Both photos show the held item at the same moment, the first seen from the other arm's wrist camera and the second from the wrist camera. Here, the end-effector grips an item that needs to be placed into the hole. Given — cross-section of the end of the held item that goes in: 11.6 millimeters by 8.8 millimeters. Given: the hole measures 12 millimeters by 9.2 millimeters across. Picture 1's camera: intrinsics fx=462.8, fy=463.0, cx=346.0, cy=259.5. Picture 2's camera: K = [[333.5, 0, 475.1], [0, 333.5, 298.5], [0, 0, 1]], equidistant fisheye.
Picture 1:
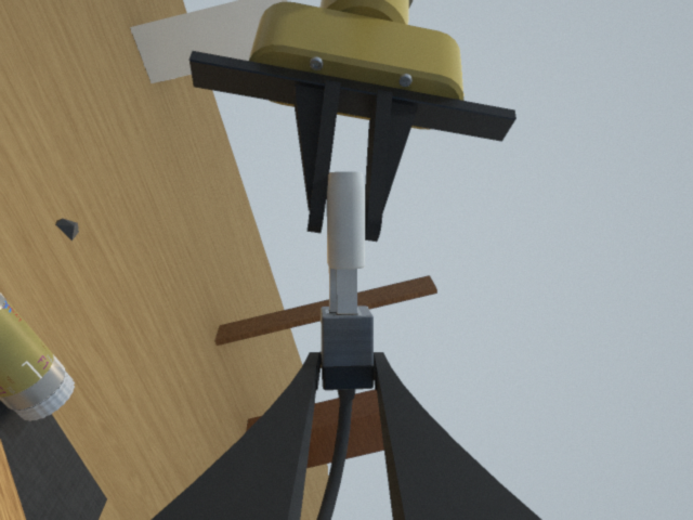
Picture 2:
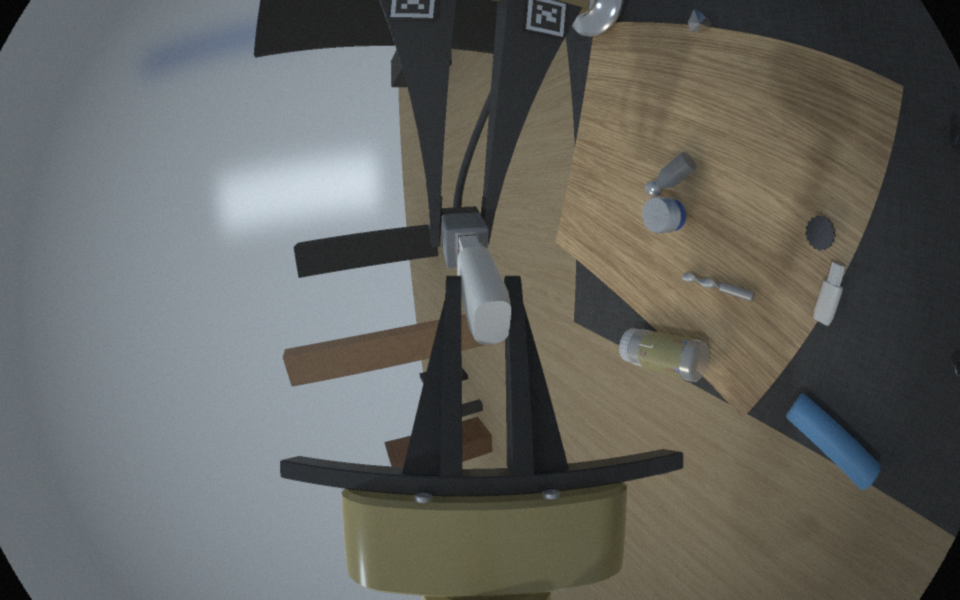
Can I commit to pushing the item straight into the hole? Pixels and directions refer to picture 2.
Yes. It's lined up and straight, so guide it straight in.
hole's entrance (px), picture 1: x=346, y=311
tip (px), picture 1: x=346, y=310
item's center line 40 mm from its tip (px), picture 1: x=345, y=190
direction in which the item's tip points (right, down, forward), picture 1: [0.01, 1.00, 0.10]
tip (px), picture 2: x=467, y=248
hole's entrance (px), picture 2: x=467, y=248
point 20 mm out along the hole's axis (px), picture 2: x=476, y=275
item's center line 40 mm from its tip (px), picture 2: x=488, y=312
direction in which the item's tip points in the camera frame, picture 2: [-0.18, -0.59, 0.79]
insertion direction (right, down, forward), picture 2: [-0.18, -0.59, 0.79]
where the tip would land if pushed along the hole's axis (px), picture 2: x=467, y=248
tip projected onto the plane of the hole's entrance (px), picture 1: x=346, y=311
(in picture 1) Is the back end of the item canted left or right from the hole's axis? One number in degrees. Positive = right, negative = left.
0
